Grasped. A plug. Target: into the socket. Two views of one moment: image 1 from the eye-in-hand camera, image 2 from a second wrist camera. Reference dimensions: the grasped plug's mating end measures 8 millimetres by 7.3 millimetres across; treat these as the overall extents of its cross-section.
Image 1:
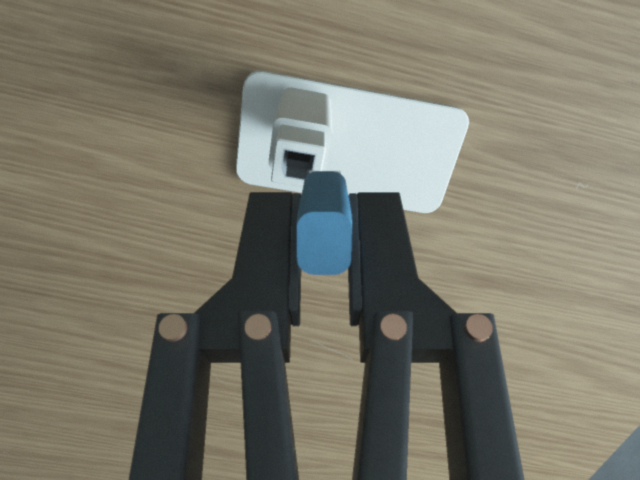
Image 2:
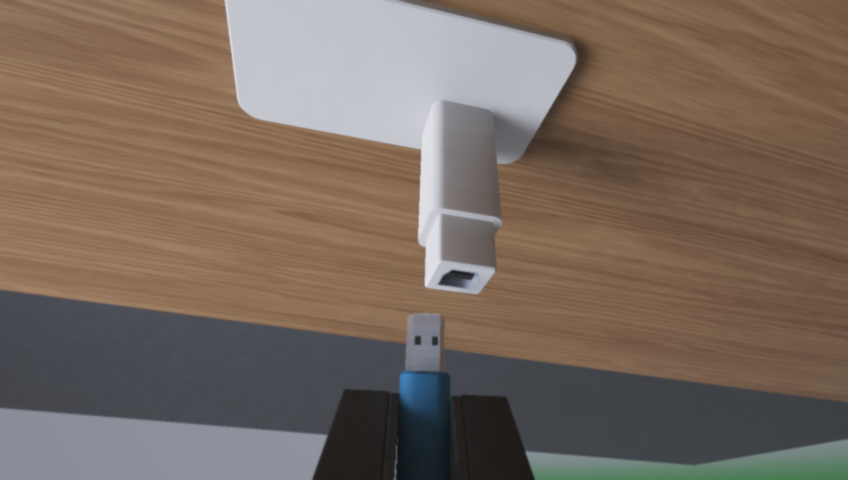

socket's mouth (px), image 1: (297, 165)
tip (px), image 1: (325, 184)
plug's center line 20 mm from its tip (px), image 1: (324, 206)
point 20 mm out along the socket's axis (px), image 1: (293, 197)
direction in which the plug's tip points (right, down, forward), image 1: [0.01, -0.36, 0.93]
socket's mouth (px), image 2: (459, 279)
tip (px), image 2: (426, 317)
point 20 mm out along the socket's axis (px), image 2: (461, 364)
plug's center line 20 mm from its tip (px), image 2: (423, 416)
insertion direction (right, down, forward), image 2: [0.02, -0.84, 0.55]
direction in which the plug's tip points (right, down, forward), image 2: [0.03, -0.92, 0.39]
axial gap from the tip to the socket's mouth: 10.3 mm
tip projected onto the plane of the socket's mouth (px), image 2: (427, 275)
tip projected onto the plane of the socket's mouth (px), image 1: (325, 168)
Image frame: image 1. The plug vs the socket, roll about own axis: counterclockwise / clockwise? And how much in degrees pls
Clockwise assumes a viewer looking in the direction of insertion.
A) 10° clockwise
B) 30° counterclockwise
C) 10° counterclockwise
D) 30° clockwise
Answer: C
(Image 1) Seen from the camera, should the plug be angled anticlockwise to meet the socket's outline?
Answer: No
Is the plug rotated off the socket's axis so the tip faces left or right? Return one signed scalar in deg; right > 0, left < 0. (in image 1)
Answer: 1
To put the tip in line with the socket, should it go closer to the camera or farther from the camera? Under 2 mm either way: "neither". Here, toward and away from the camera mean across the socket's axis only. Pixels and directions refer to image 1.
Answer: neither
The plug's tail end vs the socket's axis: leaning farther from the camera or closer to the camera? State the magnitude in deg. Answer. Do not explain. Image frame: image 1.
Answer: 10° closer
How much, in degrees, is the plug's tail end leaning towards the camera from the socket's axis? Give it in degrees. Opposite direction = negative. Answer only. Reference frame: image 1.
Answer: 10
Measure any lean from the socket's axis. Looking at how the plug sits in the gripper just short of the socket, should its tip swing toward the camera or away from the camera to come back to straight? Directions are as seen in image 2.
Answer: Its tip should swing 10° away from the camera.
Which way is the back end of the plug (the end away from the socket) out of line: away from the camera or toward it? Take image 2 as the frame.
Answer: Away from the camera
